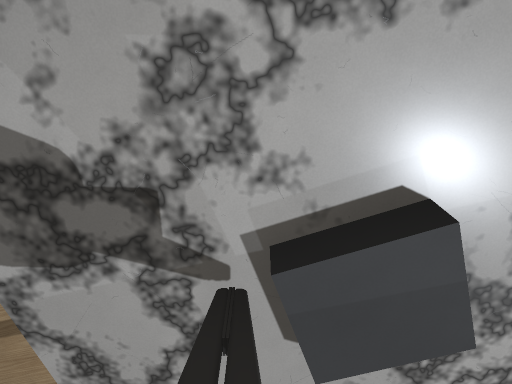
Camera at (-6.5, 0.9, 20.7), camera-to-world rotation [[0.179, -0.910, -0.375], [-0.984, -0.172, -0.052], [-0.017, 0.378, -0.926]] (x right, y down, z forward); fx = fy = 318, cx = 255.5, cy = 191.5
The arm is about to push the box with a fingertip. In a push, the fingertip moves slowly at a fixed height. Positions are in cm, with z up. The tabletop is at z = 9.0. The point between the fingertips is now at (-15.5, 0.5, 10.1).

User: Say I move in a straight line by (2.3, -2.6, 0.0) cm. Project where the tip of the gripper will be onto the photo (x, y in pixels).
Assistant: (306, 258)

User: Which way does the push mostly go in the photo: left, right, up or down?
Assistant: right

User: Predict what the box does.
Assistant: It slides, and turns clockwise by about 20° (seen from above).
